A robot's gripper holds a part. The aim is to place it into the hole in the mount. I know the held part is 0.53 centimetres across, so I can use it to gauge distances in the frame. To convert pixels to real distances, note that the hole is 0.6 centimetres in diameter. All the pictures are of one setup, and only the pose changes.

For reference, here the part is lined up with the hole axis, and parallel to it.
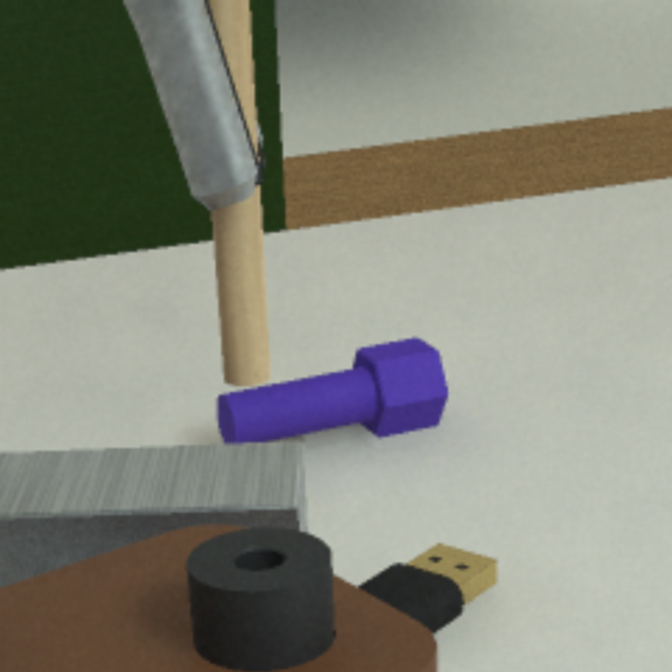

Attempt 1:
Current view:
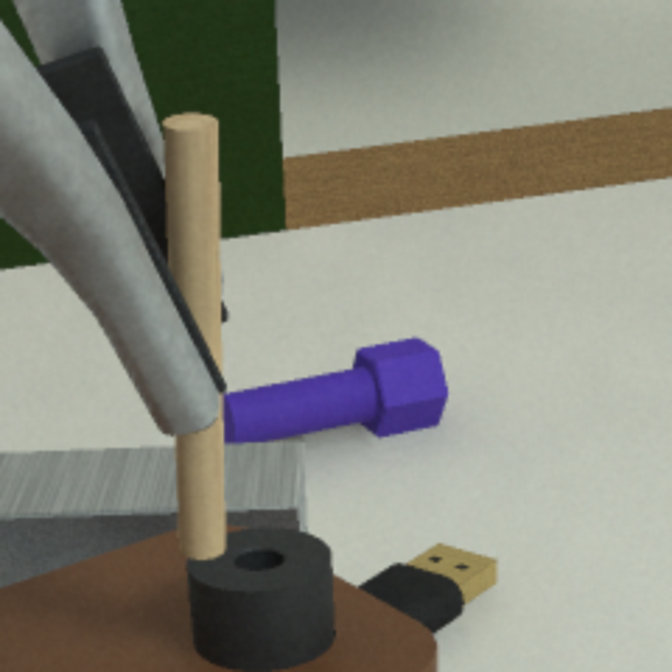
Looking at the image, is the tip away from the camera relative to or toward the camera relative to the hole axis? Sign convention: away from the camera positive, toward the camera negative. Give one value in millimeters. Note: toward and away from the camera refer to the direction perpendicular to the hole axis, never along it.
-7
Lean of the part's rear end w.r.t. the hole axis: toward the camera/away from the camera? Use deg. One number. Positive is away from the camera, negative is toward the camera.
-5
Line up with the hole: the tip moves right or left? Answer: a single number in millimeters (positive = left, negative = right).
-7
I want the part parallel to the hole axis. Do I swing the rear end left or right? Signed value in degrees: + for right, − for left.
-3
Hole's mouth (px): (259, 558)
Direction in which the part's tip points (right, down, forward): [0.01, 0.79, 0.61]

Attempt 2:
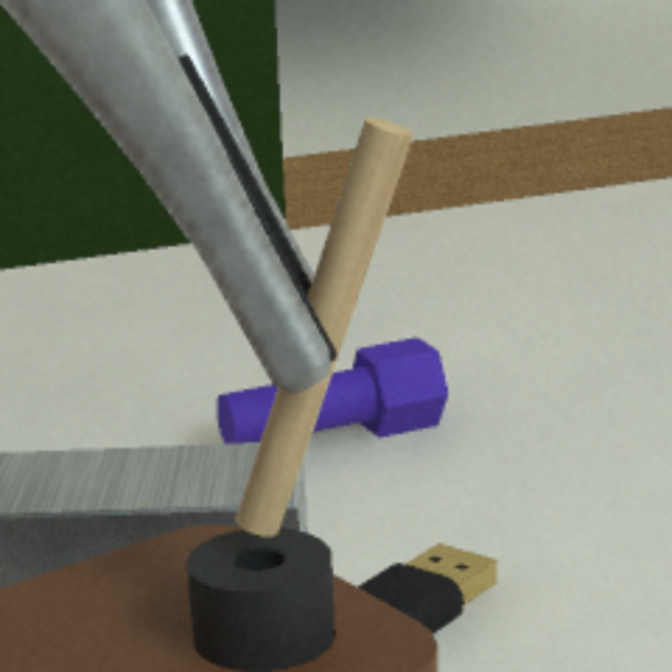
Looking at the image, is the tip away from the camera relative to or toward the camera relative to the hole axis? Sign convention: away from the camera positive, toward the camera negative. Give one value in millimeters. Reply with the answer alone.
1
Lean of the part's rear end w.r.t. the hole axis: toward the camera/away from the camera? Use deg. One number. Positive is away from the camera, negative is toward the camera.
-1
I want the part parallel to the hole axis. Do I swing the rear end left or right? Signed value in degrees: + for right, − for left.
-20
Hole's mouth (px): (259, 558)
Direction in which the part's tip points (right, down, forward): [-0.28, 0.80, 0.53]

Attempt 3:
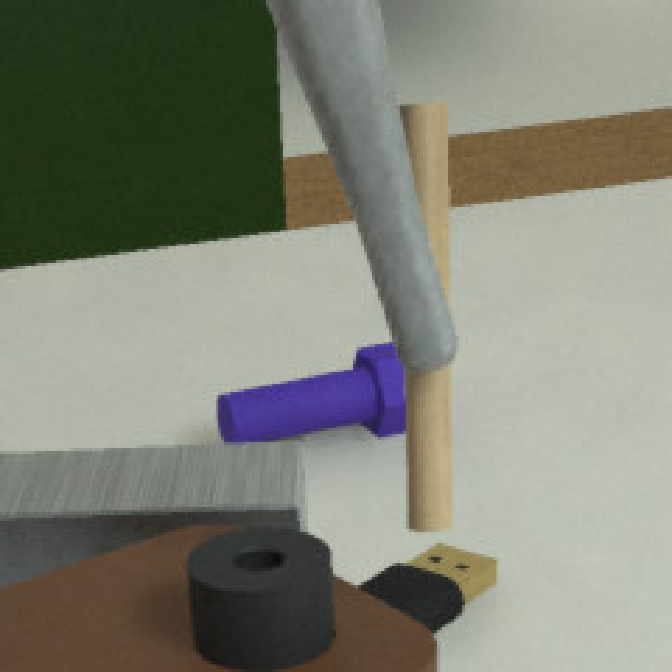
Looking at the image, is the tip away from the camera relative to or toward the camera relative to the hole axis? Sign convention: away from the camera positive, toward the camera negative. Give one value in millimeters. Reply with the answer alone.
3
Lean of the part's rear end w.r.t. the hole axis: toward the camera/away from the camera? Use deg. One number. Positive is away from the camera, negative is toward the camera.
14
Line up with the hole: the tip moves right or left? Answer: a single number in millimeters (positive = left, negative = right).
20
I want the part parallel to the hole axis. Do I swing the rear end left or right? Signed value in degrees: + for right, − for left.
0
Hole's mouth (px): (259, 558)
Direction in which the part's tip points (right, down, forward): [0.05, 0.95, 0.31]

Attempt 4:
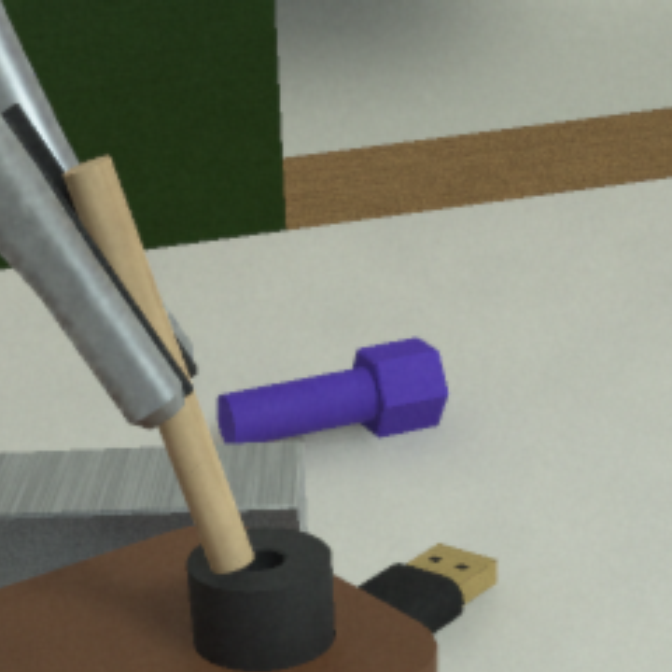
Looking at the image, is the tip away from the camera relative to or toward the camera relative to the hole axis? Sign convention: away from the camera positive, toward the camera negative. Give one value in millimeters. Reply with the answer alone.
-2
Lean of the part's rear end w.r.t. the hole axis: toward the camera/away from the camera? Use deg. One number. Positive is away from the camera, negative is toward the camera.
3
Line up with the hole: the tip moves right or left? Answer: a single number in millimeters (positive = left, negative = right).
-3
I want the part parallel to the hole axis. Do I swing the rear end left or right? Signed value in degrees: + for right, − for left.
15
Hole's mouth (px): (259, 558)
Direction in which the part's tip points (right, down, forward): [0.32, 0.83, 0.46]

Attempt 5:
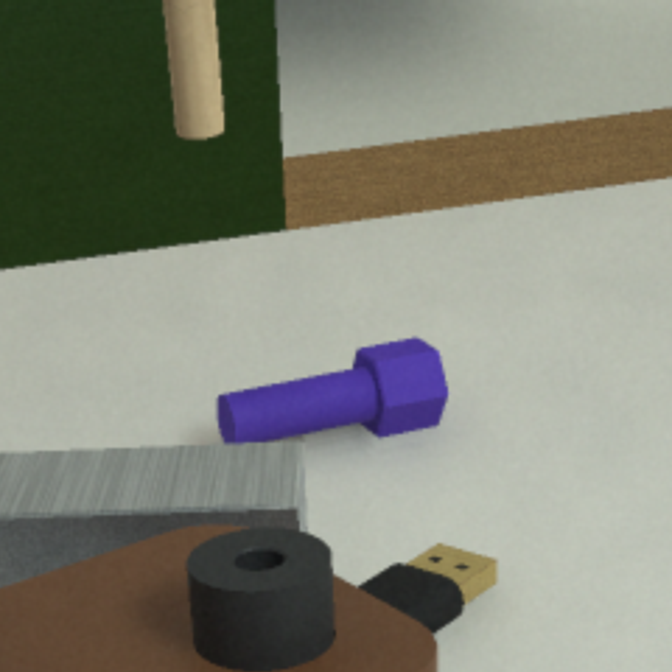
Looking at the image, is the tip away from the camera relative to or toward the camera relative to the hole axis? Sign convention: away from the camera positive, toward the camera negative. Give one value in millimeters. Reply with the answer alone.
10
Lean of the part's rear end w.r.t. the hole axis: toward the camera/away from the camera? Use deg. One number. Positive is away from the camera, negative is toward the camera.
-6
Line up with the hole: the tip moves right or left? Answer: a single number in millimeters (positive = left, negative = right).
-3
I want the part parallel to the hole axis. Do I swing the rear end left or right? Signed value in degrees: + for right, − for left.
1
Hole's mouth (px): (259, 558)
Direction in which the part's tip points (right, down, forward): [0.08, 0.79, 0.61]

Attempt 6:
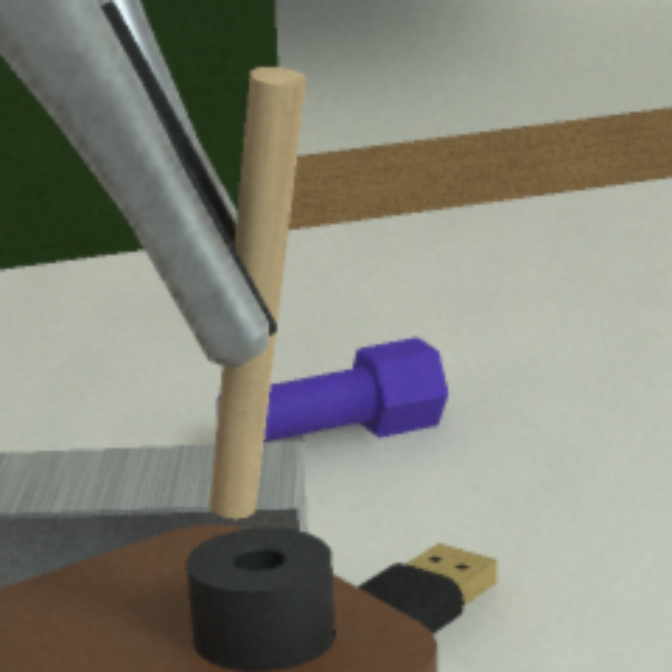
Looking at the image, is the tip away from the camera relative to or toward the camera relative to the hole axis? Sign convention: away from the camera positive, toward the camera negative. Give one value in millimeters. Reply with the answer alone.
-6
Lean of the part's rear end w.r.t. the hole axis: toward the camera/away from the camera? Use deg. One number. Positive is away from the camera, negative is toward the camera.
-8
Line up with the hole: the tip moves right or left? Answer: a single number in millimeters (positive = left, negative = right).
-3
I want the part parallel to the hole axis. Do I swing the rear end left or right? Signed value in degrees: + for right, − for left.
-9
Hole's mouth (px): (259, 558)
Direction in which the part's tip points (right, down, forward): [-0.09, 0.77, 0.64]

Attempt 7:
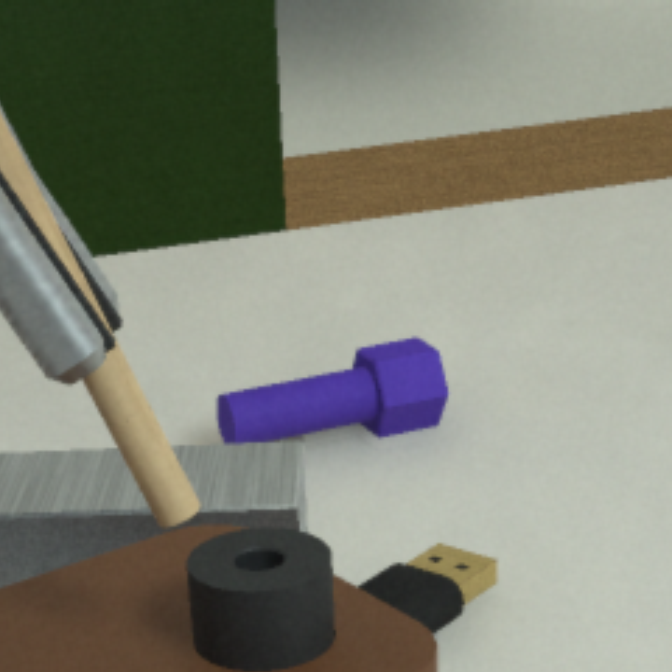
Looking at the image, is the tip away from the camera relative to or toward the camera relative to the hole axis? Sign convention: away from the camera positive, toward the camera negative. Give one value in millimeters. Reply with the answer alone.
-4
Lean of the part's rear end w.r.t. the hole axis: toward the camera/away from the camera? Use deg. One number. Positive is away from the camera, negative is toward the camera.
2
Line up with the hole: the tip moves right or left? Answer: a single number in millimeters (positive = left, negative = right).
-9
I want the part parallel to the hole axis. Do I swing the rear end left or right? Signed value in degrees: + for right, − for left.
21
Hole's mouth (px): (259, 558)
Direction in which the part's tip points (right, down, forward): [0.42, 0.77, 0.47]
